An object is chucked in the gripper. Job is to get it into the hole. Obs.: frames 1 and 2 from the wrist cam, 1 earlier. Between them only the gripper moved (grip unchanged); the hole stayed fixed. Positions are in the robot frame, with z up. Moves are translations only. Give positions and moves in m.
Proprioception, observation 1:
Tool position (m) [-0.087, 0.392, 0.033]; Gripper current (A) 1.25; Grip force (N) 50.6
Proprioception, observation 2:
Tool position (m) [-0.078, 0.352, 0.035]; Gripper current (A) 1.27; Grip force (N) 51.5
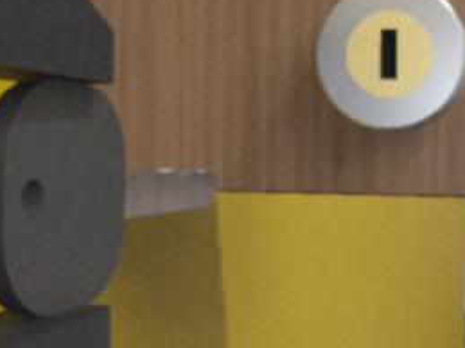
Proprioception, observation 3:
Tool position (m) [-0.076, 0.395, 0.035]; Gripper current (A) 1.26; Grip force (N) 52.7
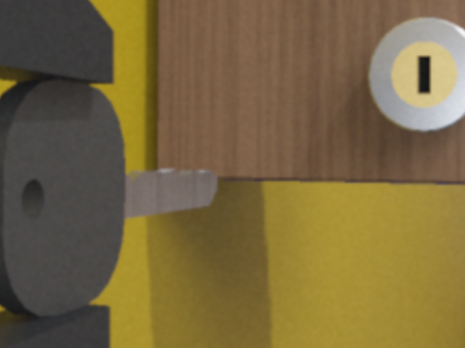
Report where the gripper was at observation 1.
[-0.087, 0.392, 0.033]
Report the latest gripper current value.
1.26 A
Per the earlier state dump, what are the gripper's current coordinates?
[-0.076, 0.395, 0.035]
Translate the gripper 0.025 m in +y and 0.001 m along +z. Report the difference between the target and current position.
[0.000, 0.025, 0.001]
